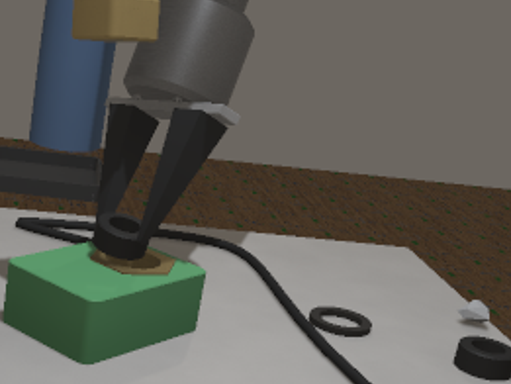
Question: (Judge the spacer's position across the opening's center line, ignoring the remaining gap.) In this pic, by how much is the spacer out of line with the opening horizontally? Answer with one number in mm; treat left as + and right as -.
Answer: +9.5 mm

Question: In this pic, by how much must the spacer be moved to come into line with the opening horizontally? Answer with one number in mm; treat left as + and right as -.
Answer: -9.5 mm

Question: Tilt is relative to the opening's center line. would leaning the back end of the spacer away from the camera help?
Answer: yes

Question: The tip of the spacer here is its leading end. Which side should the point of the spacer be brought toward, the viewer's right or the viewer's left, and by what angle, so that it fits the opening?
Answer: The viewer's right, 7°
